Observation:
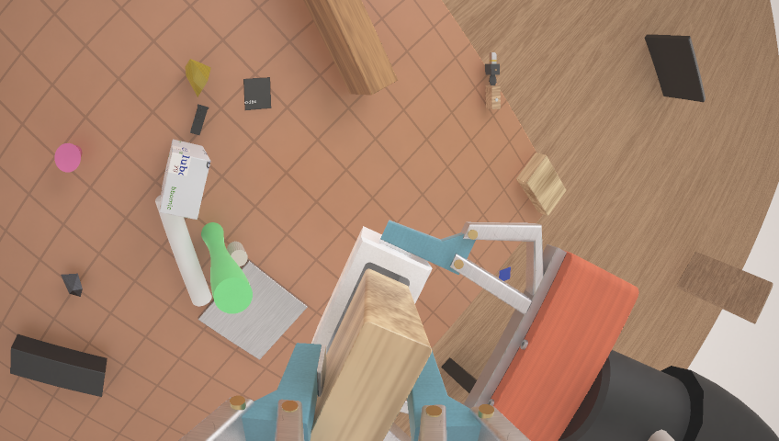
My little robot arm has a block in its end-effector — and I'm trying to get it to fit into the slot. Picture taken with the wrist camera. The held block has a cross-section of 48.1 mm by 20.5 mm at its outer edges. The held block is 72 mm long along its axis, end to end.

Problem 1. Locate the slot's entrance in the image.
[366, 318]
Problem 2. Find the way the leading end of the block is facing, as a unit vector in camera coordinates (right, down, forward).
[-0.04, -0.10, 0.99]
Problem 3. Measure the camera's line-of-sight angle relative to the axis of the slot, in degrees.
18
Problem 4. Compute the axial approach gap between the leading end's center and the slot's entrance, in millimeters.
7.8
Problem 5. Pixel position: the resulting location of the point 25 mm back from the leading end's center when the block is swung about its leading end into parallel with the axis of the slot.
[364, 346]
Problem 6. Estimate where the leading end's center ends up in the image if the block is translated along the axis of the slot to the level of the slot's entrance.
[365, 320]
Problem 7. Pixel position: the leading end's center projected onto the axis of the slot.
[366, 324]
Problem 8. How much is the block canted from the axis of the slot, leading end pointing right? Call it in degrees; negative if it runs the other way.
0
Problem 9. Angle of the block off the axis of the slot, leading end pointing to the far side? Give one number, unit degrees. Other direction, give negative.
0
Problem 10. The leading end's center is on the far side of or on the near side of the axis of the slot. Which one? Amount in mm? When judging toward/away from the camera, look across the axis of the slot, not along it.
0.6 mm to the far side
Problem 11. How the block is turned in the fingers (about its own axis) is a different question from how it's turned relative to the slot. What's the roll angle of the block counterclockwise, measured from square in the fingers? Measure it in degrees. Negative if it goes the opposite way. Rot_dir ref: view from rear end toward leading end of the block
-22
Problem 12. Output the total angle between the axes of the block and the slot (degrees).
0
